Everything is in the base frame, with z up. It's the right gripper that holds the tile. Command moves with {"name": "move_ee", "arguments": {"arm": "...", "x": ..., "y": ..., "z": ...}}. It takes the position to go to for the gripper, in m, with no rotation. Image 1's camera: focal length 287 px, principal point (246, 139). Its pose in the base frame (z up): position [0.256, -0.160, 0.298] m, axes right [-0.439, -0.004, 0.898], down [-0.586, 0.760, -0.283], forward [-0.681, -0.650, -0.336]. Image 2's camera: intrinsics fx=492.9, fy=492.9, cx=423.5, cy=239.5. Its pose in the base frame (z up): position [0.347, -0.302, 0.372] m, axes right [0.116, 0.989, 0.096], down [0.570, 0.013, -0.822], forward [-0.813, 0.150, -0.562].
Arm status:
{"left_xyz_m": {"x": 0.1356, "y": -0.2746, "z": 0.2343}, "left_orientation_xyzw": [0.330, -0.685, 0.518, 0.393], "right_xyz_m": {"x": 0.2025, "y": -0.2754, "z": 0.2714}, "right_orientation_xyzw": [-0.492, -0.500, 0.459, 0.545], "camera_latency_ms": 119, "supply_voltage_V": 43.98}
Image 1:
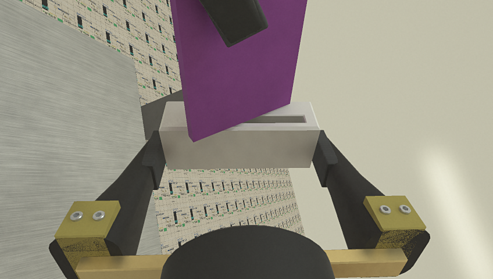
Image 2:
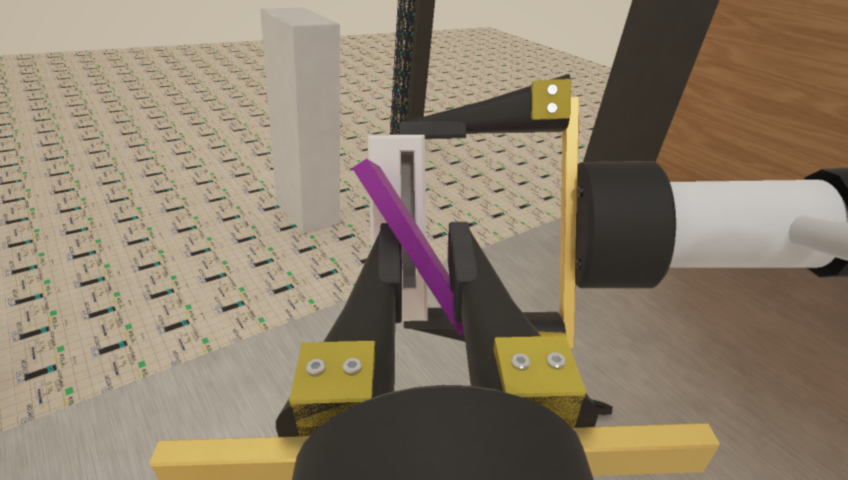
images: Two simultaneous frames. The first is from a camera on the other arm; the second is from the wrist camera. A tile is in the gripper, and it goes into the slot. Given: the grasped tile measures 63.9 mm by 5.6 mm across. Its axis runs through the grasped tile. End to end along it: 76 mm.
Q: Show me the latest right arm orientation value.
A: [-0.492, -0.500, 0.459, 0.545]

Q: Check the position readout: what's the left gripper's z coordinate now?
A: 0.2343 m

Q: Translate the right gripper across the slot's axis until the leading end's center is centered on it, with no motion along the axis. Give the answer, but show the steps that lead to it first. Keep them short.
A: Now at {"x": 0.2025, "y": -0.2754, "z": 0.2714}
Move by {"x": -0.0015, "y": -0.0017, "z": 0.0025}
x: 0.2025 - 0.0015 = 0.2010
y: -0.2754 - 0.0017 = -0.2771
z: 0.2714 + 0.0025 = 0.2739
=> {"name": "move_ee", "arguments": {"arm": "right", "x": 0.2010, "y": -0.2771, "z": 0.2739}}
